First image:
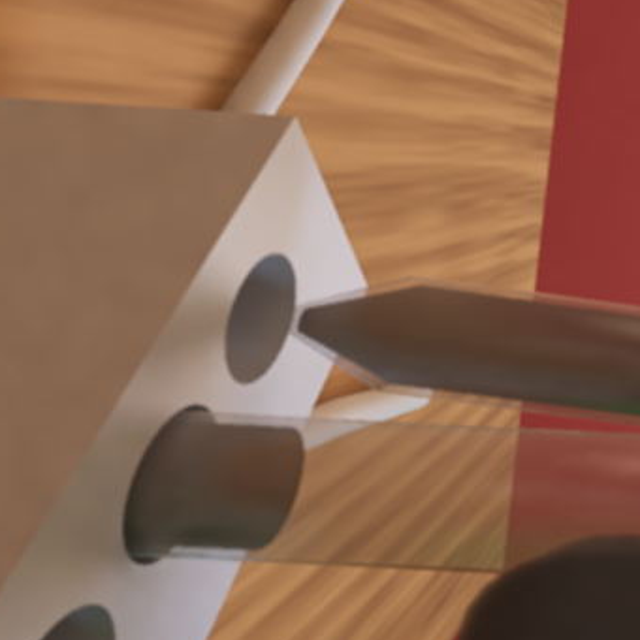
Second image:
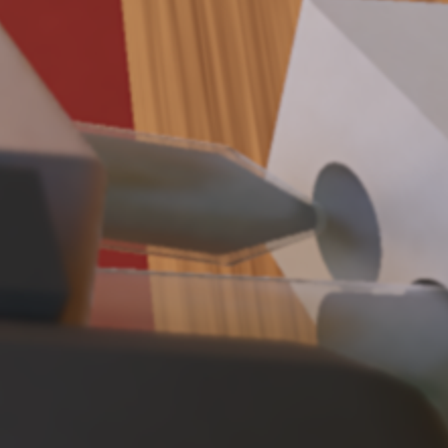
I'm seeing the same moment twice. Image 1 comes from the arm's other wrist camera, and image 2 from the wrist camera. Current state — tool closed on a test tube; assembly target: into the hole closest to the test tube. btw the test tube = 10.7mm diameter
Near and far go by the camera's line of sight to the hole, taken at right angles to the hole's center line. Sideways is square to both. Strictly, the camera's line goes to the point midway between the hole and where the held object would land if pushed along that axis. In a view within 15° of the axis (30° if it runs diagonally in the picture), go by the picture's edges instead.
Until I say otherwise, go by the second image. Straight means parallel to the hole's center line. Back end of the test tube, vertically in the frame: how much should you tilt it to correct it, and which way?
5°, down
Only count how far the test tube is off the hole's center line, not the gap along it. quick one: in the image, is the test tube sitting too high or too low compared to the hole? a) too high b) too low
a
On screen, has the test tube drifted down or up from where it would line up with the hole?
Up
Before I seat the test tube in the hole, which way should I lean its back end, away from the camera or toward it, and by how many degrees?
Away from the camera, by 5 degrees.
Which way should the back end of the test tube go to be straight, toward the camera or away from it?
Away from the camera, by 5°.
